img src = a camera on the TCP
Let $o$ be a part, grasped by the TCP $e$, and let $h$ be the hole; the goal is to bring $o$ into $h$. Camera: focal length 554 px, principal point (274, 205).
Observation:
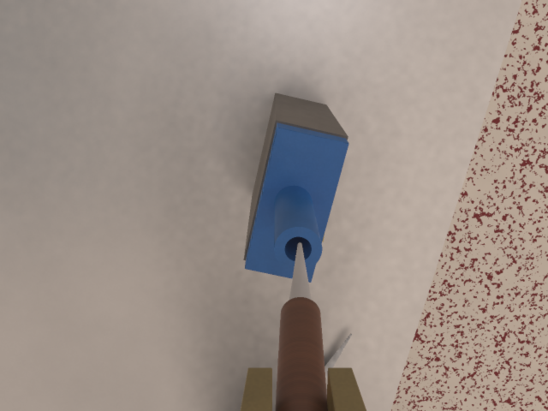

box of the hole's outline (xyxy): [284, 236, 311, 261]
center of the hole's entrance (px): (298, 249)
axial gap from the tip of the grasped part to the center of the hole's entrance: 4.5 mm
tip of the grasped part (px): (299, 244)
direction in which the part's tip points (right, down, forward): [0.04, -0.33, 0.94]
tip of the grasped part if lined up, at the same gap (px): (298, 253)

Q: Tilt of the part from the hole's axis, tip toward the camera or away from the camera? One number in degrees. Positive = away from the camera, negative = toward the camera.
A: -1
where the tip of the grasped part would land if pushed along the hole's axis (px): (299, 240)

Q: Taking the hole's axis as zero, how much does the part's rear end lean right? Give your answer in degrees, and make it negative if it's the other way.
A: -2

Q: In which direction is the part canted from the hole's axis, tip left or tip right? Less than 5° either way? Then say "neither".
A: neither

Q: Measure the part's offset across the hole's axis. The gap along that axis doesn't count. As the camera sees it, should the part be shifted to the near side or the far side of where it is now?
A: the far side
